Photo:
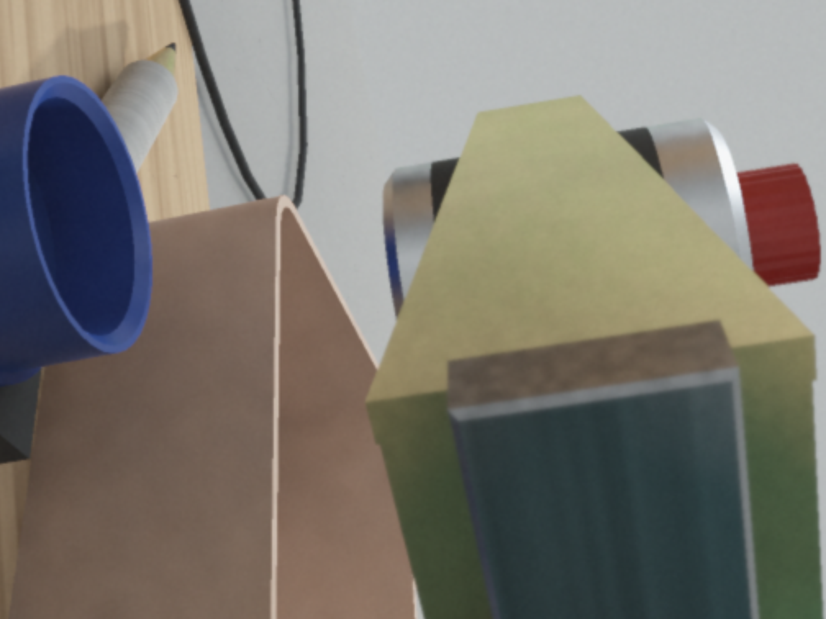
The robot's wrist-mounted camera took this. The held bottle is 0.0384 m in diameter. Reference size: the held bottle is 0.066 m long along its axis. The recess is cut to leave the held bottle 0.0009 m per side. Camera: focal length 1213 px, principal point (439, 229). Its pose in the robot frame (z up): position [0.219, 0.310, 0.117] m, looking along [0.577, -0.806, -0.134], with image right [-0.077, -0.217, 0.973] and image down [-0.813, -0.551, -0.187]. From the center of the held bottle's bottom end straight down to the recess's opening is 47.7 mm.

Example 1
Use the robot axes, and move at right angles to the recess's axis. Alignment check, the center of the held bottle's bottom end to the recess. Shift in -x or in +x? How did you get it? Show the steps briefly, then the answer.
Move down in the image ≈ -21.2 mm, along [-0.80, -0.59, 0.00]
Move away from the camera ≈ -6.1 mm, along [0.59, -0.80, 0.00]
x: -21.2 × -0.8 + -6.1 × 0.59 = 13.4 mm
Answer: +x

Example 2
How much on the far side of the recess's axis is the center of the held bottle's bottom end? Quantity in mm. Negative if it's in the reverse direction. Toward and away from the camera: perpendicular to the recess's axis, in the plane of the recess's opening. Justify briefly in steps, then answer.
Leading end at (403, 284), recess at (94, 213)
Gap along the axis ≈ 47.7 mm
Pushed straight in, it lands at (133, 334)
Its miss has a component of 14.6 px away from the camera
Scale that way ≈ 2.38 px/mm
Offset = 14.6 / 2.38 = 6.1 mm
Answer: 6.1

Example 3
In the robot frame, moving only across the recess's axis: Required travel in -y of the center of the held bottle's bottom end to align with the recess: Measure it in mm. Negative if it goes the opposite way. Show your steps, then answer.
Move down in the image ≈ -21.2 mm, along [-0.80, -0.59, 0.00]
Move away from the camera ≈ -6.1 mm, along [0.59, -0.80, 0.00]
y: -21.2 × -0.59 + -6.1 × -0.8 = 17.4 mm
Answer: -17.4

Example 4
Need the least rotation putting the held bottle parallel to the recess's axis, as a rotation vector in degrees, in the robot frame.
[-3, 0, 0]

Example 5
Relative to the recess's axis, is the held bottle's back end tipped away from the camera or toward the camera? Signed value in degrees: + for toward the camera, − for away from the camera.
-3

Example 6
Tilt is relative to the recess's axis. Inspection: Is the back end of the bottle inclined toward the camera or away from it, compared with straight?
The back end is inclined 3° away from the camera.

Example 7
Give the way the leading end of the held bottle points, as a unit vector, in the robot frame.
[-0.01, 0.06, -1.00]

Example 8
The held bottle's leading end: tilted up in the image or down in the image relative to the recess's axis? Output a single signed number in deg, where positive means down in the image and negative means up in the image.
-2

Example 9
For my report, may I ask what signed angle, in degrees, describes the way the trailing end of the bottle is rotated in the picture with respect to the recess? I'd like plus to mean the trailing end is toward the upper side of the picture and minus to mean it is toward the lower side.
-2°

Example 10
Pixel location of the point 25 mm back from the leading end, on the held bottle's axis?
(552, 260)

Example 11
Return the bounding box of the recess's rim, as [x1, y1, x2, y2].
[34, 94, 145, 332]

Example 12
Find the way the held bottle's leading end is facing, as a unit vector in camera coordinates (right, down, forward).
[-0.98, 0.16, 0.08]

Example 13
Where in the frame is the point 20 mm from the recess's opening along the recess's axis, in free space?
(208, 190)

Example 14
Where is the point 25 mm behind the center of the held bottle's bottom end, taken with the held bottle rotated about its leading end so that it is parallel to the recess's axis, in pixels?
(551, 256)

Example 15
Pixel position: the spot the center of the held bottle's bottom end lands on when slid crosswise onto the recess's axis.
(372, 157)
